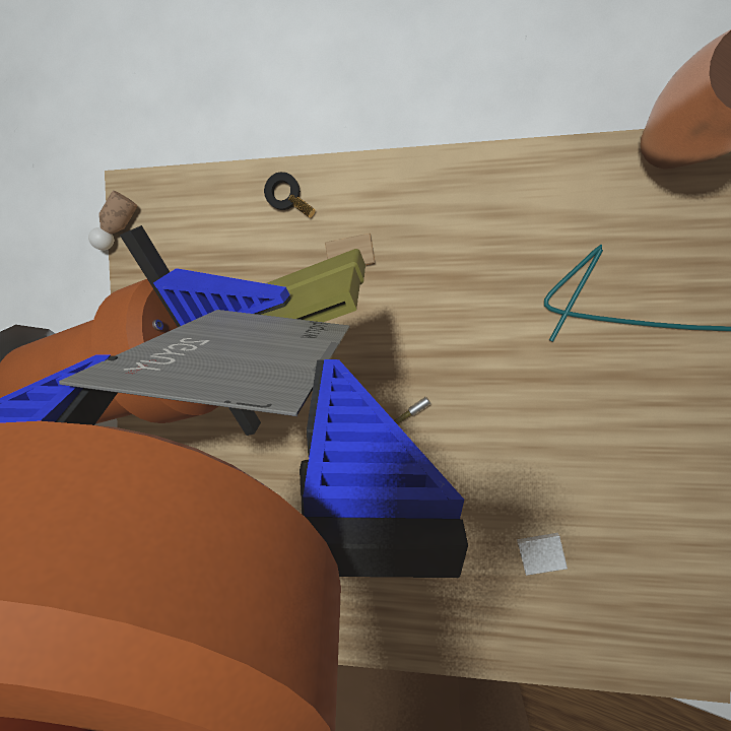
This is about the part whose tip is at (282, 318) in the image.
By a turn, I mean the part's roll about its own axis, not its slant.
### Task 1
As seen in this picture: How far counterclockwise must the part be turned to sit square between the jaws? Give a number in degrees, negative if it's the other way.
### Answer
4.3

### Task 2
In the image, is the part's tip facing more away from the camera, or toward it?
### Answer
Away

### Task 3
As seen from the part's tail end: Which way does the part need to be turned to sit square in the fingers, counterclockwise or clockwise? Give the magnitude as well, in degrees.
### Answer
Counterclockwise, 4.3°

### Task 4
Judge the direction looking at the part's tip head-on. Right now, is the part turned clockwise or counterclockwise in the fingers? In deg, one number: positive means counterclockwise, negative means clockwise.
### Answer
4.3
